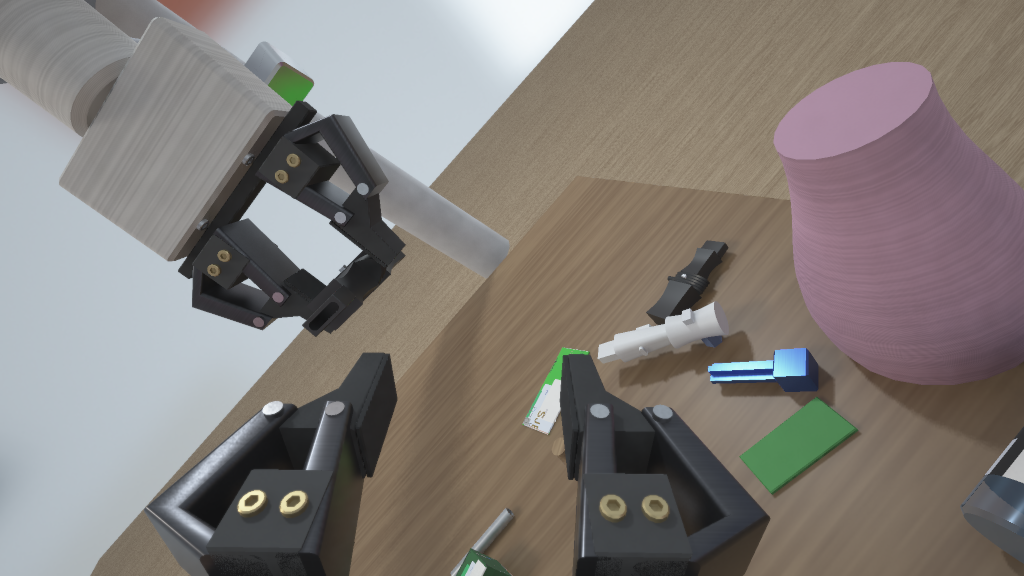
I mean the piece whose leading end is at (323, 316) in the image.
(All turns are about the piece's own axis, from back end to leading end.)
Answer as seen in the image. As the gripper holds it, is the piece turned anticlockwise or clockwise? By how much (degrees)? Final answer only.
Clockwise, 5 degrees
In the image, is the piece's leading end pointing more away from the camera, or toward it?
Toward
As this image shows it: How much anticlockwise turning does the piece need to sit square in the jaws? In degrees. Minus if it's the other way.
5
